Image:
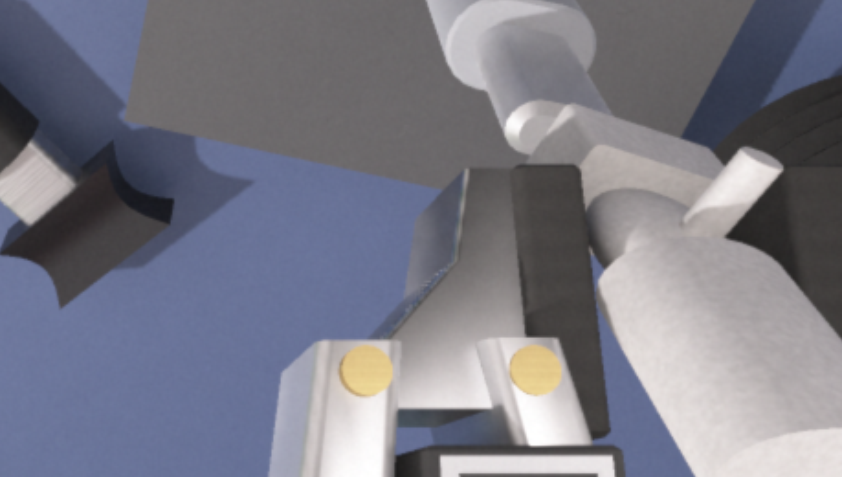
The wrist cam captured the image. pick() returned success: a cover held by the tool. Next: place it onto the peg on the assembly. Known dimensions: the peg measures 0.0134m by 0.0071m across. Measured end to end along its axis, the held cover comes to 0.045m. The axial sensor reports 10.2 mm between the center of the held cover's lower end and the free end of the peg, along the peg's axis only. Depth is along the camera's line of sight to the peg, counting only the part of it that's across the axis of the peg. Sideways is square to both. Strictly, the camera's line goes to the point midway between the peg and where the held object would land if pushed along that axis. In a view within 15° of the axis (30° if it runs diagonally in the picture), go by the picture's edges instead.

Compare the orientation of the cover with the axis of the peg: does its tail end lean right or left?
Right

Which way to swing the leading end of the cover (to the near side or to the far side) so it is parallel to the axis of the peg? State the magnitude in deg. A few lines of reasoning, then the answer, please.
If it were straight, the cover would be seen about 32° from end-on
It's seen about 41° from end-on
Its tail end leans 41 - 32 = 9° to the far side, so its leading end points to the near side
Final answer: Far side, 9°

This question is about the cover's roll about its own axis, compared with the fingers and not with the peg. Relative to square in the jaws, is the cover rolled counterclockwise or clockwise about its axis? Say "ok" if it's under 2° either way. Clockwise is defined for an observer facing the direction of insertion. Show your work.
Across its leading end, its midline runs from (574, 213) to (641, 124)
Square in the fingers, that would run from (590, 215) to (624, 122)
So it's rolled about 19° clockwise
Final answer: Clockwise

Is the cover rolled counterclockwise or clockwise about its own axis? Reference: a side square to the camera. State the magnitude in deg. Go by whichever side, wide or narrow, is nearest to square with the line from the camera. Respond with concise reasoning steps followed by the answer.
Across its leading end, its midline runs from (574, 213) to (641, 124)
Square to the camera, that would run from (555, 200) to (660, 138)
So it's rolled about 30° counterclockwise
Final answer: Counterclockwise, 30°

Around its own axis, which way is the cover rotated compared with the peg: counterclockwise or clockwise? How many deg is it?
Clockwise, 9°

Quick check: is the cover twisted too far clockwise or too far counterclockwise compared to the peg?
clockwise
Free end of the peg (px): (564, 138)
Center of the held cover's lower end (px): (606, 170)
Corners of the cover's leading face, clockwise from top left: (567, 100), (712, 148), (642, 233), (504, 191)
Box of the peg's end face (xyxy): [519, 116, 610, 159]
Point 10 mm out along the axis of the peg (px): (584, 177)
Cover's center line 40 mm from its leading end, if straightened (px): (735, 407)
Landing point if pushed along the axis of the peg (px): (585, 129)
